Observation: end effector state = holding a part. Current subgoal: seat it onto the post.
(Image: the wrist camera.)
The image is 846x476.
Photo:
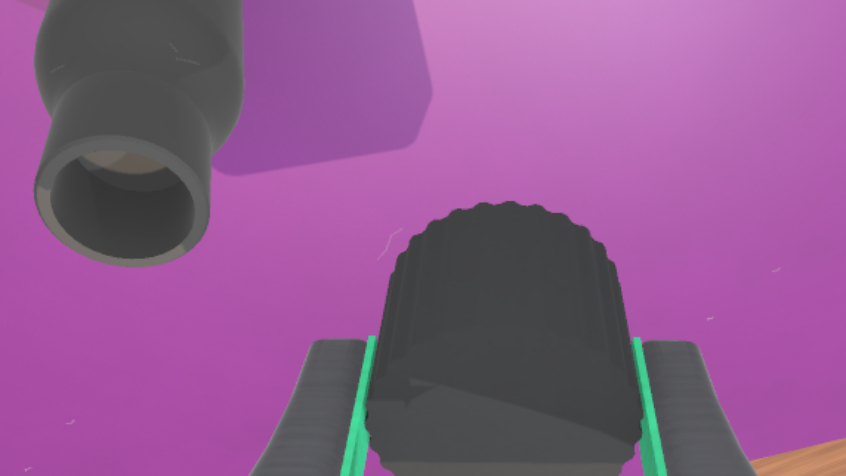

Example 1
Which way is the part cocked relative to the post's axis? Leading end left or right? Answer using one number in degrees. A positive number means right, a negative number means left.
14
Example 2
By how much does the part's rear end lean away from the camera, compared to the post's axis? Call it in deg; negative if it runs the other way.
-5
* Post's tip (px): (124, 207)
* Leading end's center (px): (504, 302)
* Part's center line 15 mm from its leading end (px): (503, 386)
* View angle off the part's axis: 38°
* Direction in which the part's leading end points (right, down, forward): [0.01, -0.66, 0.75]
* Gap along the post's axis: 29.4 mm
